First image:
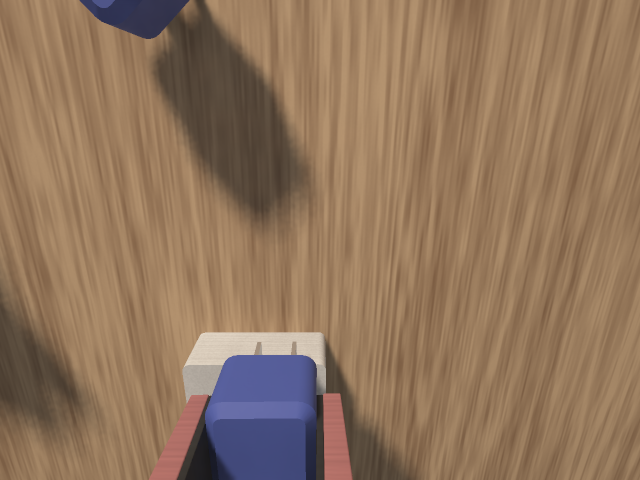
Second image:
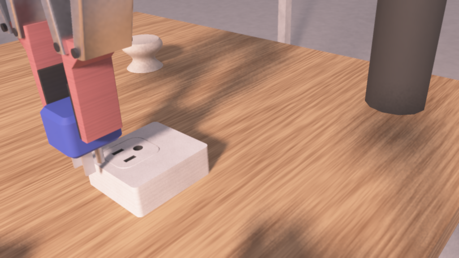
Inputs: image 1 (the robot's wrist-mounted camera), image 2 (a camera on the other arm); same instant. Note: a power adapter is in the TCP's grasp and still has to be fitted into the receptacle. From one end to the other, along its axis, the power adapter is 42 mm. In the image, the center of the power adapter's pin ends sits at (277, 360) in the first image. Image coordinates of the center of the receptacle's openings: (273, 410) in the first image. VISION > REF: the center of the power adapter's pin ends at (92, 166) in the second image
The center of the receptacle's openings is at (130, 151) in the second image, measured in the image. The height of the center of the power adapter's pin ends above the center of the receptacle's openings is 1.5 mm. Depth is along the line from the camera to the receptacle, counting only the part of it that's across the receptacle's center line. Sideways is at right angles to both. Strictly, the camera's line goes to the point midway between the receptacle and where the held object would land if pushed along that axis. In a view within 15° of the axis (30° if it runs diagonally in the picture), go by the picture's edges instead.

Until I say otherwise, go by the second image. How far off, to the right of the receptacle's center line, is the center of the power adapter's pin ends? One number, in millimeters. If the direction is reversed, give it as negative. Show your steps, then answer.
Tip at (92, 166), receptacle at (130, 151)
Gap along the axis ≈ 1.5 mm
Pushed straight in, it lands at (93, 168)
Its miss has a component of 39.8 px left
Scale that way ≈ 1.69 px/mm
Offset = 39.8 / 1.69 = 23.6 mm
Answer: -23.6
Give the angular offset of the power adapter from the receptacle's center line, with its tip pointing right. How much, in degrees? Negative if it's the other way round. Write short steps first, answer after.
Tip at (92, 166)
10 mm back along its center line: (89, 152)
If it were straight, that would be at (89, 152)
The difference has a component of 0.0 px right
At about 1.81 px/mm, that's 0.0 / 1.81 = 0.0 mm
Its back end leans asin(0.0 / 10) = 0° that way
Answer: 0
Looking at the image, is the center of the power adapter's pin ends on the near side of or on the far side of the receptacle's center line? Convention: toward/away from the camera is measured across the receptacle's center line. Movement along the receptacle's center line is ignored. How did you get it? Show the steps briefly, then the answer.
The second image: tip at (92, 166), receptacle at (130, 151)
The first image: tip at (277, 360), receptacle at (273, 410)
Let g be the gap along the axis, d the offset away from the second image's camera, and s the offset to the right in the second image
s ≈ -23.6 mm
In the second image it looks -4.3 mm out along the axis: 0.86 g + 0.51 d + 0.03 s = -4.3
In the first image it looks -1.2 mm across the axis (right is positive): 0.94 d - 0.34 s = -1.2
Solving: g = 1.6 mm, d = -9.8 mm
Answer: Near side
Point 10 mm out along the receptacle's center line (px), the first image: (270, 431)
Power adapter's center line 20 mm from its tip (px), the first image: (271, 399)
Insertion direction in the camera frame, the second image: [0.04, 0.87, 0.49]
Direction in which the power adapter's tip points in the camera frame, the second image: [0.03, 0.87, 0.49]
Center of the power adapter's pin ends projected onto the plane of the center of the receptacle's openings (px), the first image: (278, 357)
